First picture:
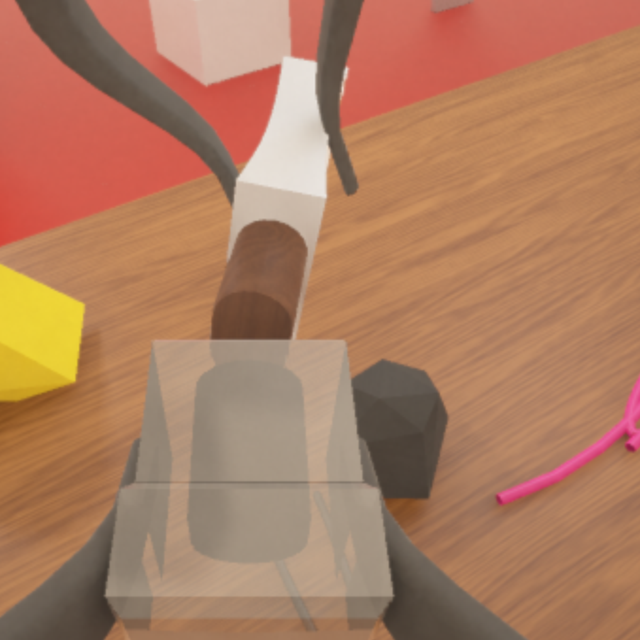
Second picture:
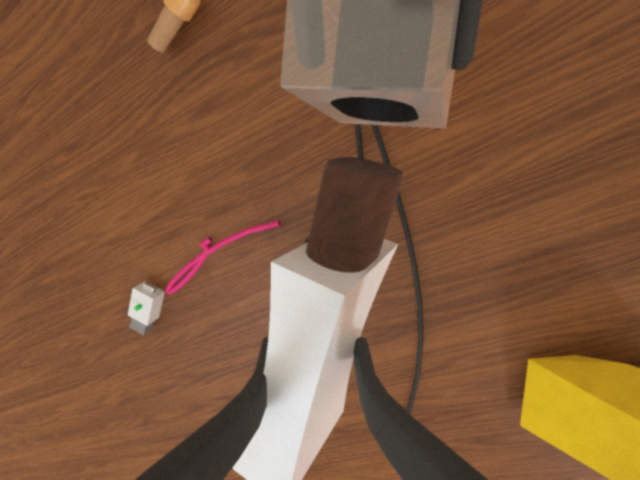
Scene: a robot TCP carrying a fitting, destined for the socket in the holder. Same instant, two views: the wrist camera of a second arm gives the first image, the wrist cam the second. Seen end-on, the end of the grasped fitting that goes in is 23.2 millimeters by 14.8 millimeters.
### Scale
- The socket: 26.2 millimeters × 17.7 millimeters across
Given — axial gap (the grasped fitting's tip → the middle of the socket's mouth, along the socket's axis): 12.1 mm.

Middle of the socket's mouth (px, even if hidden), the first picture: (249, 404)
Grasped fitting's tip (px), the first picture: (249, 338)
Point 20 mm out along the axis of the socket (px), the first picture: (249, 311)
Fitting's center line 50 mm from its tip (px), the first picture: (287, 192)
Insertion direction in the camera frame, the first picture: [0.00, 0.71, -0.70]
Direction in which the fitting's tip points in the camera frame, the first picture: [-0.18, 0.58, -0.80]
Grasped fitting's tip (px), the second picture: (366, 166)
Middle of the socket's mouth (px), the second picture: (376, 111)
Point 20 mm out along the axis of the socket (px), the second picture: (364, 202)
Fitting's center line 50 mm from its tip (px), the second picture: (318, 345)
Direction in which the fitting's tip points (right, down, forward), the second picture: [0.21, -0.90, -0.38]
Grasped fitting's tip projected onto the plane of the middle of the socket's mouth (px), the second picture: (373, 109)
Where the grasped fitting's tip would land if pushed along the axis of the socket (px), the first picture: (249, 397)

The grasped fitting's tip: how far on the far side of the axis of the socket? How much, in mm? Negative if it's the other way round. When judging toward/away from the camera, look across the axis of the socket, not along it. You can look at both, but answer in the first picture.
-2

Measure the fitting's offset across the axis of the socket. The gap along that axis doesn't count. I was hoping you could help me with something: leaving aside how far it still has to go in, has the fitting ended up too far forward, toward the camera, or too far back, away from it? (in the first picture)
forward

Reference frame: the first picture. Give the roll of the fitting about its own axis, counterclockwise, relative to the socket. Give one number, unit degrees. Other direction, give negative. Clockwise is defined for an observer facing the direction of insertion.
5.7

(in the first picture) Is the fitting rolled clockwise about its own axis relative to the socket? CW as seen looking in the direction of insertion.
No

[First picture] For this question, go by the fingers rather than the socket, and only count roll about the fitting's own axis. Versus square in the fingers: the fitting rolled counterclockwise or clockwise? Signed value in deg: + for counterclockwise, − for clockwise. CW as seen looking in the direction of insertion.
28.0

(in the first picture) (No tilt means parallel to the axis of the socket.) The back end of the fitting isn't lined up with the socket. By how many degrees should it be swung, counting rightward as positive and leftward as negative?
-10.3°

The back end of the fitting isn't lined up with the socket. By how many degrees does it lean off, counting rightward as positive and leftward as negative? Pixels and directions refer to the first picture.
+10.3°

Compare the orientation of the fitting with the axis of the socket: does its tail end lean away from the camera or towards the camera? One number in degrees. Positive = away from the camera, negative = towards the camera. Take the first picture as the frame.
9.5

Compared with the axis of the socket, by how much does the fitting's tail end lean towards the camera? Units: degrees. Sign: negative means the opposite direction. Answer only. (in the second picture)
-11.6

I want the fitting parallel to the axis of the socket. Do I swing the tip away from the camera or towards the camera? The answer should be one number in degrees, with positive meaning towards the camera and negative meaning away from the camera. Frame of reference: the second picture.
-11.6

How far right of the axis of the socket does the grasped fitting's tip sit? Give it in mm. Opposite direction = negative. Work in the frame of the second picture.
-1

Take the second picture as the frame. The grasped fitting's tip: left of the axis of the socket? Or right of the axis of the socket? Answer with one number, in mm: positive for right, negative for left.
-1
